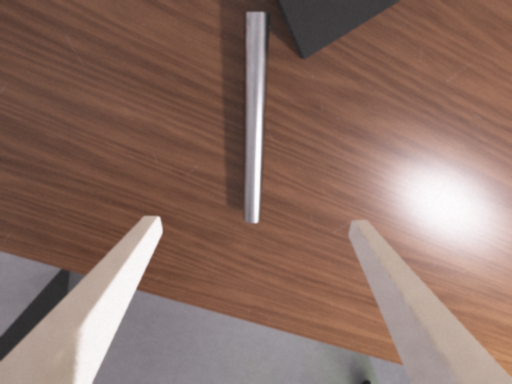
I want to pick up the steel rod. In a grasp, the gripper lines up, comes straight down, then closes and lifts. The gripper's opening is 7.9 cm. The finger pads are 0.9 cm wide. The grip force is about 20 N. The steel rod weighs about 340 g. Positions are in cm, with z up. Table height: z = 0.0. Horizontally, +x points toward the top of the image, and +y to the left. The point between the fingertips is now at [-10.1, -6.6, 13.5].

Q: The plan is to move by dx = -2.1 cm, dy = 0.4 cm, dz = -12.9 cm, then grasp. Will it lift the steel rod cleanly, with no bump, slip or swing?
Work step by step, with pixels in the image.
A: Open fingertips: [209, 157] and [296, 158]
Their height above the table: 0.7 cm
Way in: clear.
The fingers overlap it by 1.2 cm from their tips.
Width at the pads: 1.7 cm
Once gripped, the pads press on it head-on.
Weight: about 340 g
Center of mass: [254, 135], 2.1 cm horizontally from the middle of where it's gripped
The pads can hold that.
Answer: Yes.
